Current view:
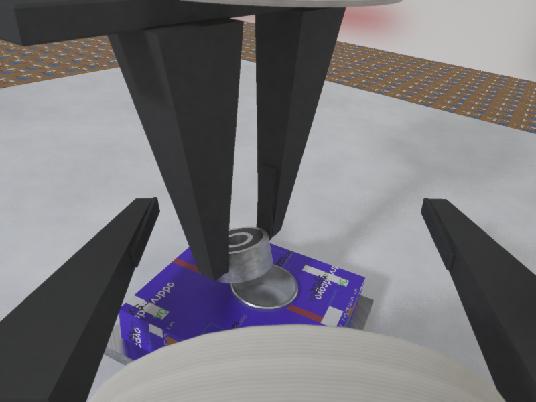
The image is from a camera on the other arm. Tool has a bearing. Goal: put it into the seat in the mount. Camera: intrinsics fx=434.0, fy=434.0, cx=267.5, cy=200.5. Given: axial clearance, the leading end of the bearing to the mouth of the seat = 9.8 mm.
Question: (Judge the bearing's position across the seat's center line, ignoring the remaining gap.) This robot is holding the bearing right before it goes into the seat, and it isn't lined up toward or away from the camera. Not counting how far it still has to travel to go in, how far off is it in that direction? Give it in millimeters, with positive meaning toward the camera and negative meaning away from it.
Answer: +4 mm

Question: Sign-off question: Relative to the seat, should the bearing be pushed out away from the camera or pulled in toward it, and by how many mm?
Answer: Out away from the camera, 4 mm

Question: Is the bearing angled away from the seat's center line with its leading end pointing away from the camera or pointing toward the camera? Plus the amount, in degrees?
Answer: Toward, 11°

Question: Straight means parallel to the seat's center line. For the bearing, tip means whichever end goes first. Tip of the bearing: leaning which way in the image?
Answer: Right

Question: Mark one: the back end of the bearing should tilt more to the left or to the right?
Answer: right

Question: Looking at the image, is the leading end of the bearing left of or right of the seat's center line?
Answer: Left

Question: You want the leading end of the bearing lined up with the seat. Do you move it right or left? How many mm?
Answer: Right, 9 mm

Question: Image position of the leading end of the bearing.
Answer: (241, 266)

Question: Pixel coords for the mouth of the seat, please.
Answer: (264, 283)

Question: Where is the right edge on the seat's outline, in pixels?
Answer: (295, 286)

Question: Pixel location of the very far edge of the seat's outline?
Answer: (266, 264)

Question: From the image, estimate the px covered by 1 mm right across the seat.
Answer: 2.6

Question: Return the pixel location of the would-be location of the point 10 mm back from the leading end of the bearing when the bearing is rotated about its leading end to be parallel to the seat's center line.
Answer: (244, 244)

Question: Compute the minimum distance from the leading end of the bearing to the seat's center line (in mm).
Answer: 10 mm
